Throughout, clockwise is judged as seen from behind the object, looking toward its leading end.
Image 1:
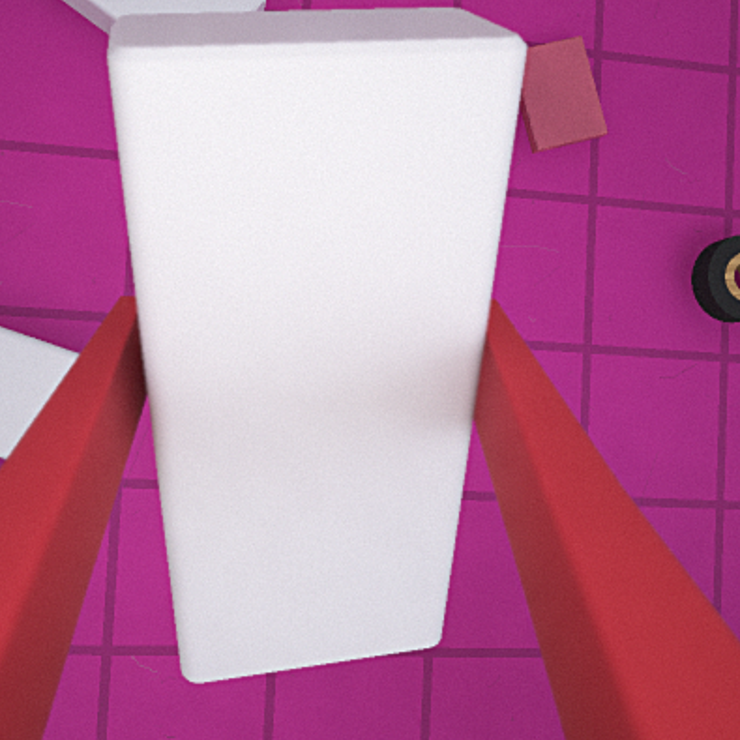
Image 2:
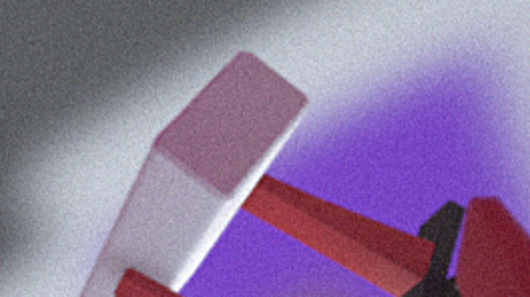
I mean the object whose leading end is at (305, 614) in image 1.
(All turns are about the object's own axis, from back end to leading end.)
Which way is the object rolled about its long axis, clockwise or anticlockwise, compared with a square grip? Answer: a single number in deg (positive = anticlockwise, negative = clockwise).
11
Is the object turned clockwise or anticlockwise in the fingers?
anticlockwise
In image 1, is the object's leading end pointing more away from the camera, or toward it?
away
